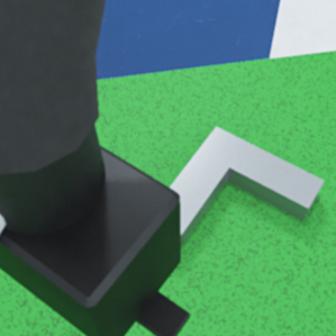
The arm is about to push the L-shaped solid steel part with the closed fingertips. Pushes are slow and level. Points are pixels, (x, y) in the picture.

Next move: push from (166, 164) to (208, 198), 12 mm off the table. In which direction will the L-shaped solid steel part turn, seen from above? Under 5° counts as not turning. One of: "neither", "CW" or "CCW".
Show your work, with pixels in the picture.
In the picture, it goes mostly right.
The center of mass is at (228, 183).
The push's line passes below the center of mass.
Pushing right, below the center of mass, turns it counterclockwise.
Answer: CCW
